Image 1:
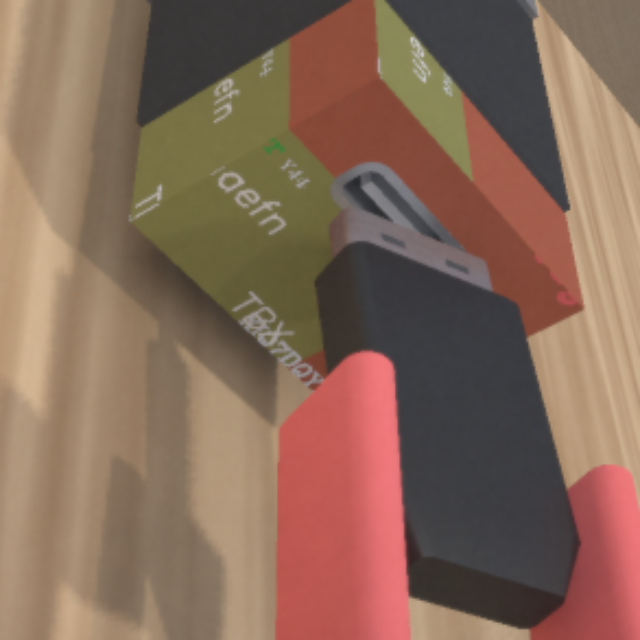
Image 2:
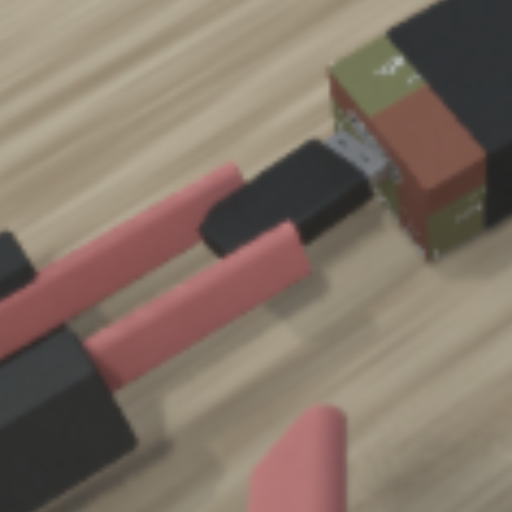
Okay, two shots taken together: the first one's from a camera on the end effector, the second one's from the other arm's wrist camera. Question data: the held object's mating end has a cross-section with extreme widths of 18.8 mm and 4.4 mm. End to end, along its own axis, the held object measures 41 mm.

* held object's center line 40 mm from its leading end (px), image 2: [223, 249]
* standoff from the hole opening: 2 mm
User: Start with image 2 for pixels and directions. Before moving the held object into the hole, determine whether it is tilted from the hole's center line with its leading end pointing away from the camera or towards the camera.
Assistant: away
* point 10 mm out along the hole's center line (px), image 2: [337, 168]
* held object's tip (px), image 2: [366, 150]
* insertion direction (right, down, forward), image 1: [-0.01, -0.61, 0.79]
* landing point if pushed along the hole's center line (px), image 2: [374, 146]
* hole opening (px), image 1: [407, 232]
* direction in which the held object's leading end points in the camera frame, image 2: [0.77, -0.55, 0.32]
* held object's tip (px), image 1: [408, 245]
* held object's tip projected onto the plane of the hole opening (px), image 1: [407, 231]
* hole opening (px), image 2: [374, 146]
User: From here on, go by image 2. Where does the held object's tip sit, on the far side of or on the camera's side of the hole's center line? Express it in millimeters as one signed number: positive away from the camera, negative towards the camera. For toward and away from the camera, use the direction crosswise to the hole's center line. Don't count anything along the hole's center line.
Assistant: 0
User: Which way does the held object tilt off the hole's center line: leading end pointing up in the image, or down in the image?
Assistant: up
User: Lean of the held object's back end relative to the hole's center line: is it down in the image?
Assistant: yes
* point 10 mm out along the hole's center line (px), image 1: [412, 299]
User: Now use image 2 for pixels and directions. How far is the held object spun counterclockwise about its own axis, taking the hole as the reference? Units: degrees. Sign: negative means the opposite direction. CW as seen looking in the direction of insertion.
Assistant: +20
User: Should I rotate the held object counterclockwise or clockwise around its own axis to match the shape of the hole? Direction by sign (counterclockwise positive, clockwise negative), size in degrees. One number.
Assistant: -20
